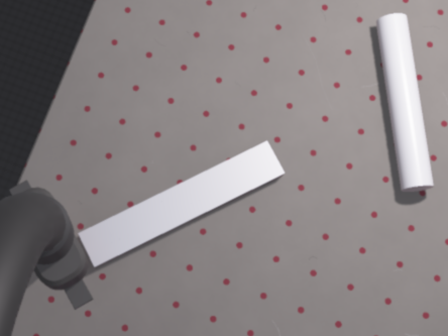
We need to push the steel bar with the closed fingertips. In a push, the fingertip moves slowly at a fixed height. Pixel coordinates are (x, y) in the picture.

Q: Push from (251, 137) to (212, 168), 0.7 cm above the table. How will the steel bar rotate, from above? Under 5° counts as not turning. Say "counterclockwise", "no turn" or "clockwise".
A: no turn
